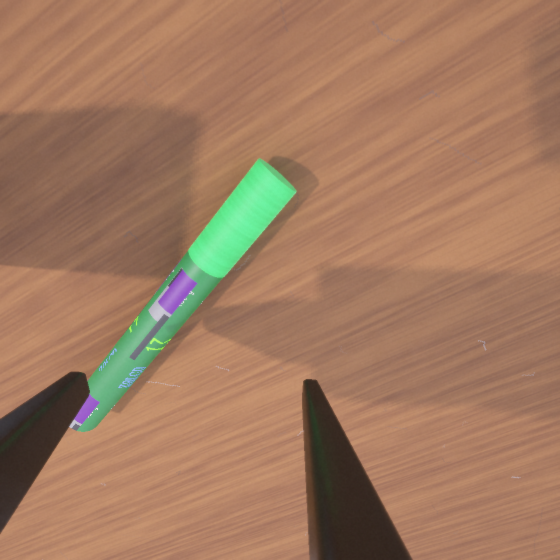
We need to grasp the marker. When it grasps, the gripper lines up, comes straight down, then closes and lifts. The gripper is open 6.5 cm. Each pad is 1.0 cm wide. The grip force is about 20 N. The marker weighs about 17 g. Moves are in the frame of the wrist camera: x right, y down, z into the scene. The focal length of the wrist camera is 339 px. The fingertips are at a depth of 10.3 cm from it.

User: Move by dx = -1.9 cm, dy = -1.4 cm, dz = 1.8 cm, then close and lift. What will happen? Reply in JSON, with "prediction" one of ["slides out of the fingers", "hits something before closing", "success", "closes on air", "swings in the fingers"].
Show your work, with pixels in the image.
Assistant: Open fingertips: [64, 329] and [246, 335]
Their height above the table: 2.2 cm
Way in: clear.
Between the pads: nothing. They close 0.6 cm short of it.
Answer: {"prediction": "closes on air"}
